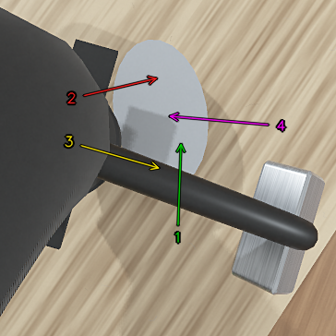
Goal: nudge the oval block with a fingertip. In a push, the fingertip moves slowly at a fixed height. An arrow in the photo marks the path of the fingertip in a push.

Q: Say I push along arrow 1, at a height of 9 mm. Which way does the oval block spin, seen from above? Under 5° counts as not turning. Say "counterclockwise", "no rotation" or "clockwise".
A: counterclockwise
